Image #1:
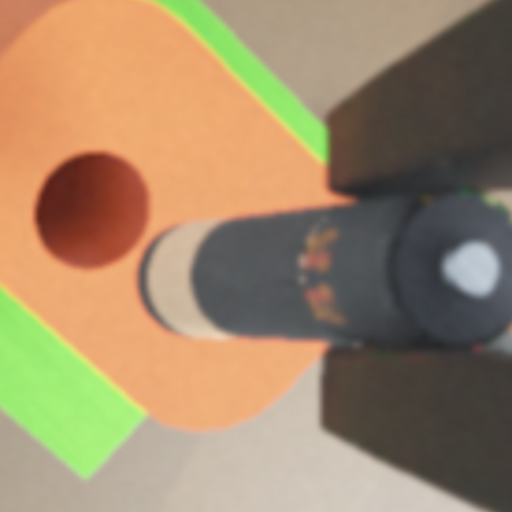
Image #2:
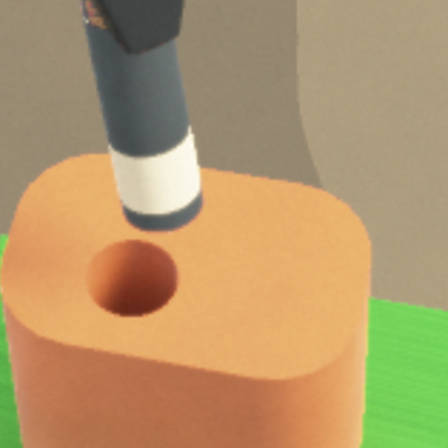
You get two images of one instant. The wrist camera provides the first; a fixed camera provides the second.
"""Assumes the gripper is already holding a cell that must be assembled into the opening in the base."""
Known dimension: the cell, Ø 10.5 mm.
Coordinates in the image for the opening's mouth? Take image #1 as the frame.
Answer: (92, 210)

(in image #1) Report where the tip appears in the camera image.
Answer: (188, 279)

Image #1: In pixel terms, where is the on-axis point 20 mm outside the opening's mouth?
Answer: (164, 255)

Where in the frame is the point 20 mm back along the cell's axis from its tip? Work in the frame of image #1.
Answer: (288, 275)

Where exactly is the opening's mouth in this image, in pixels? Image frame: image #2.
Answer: (132, 278)

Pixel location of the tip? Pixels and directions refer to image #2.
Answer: (163, 208)

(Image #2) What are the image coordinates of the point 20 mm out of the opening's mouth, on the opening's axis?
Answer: (125, 188)

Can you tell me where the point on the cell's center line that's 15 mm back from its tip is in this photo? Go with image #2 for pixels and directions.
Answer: (145, 116)

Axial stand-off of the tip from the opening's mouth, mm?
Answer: 17 mm

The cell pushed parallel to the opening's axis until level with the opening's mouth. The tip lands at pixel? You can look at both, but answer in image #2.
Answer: (167, 283)

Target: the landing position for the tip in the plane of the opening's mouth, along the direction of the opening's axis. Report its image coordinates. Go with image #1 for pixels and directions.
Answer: (125, 240)

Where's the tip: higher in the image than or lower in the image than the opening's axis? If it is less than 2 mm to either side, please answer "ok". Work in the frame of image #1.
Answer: lower

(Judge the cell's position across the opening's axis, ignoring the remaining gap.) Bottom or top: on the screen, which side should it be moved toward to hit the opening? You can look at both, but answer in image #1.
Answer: top

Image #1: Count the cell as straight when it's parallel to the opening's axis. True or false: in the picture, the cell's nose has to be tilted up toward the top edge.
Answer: True

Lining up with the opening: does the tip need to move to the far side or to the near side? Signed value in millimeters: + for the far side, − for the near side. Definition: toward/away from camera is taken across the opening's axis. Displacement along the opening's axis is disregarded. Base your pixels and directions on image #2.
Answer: +1

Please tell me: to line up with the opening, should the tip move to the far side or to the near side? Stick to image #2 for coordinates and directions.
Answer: far side
